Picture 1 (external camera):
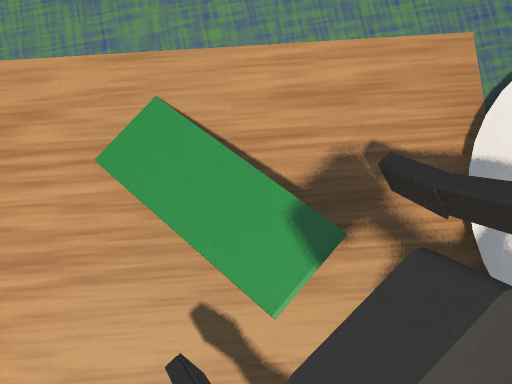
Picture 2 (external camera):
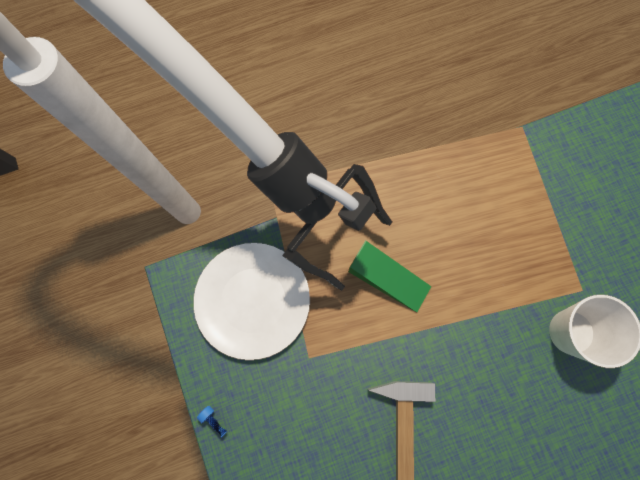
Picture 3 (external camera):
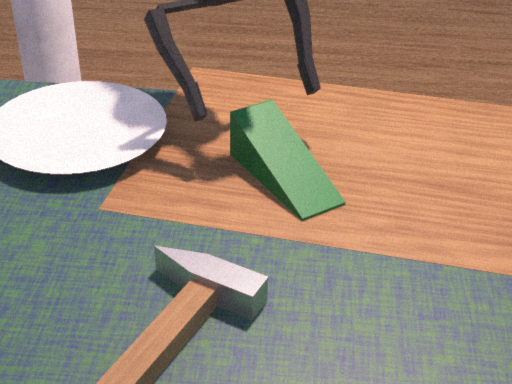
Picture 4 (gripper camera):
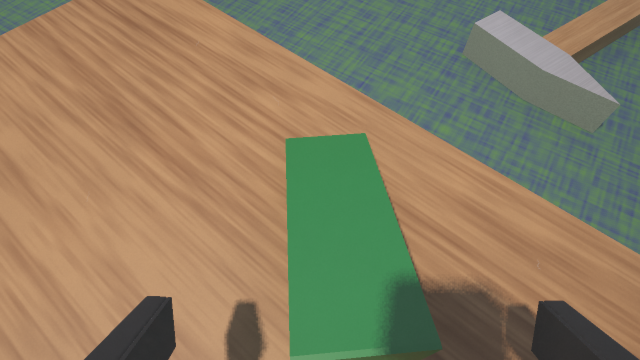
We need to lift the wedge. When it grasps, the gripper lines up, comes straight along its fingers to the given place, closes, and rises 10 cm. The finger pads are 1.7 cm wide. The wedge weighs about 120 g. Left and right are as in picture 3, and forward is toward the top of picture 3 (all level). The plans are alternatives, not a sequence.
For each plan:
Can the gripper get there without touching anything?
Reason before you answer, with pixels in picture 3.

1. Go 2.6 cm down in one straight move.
Path of the gripper's tip: (259, 104) to (258, 129)
Height above the table: 5.0 cm to 2.4 cm
Nothing is in the way.
Answer: Yes

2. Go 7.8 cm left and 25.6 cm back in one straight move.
Path of the gripper's tip: (259, 104) to (138, 301)
Height above the table: 5.0 cm to 5.0 cm
Nothing is in the way.
Answer: Yes
